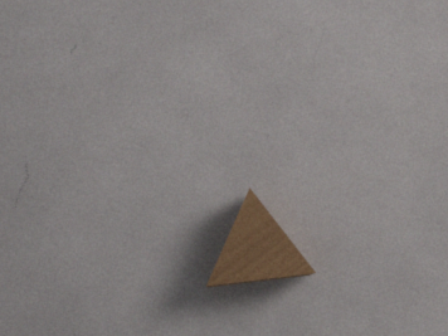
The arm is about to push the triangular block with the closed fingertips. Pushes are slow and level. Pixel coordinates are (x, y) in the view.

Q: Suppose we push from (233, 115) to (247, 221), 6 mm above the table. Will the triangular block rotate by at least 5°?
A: No.
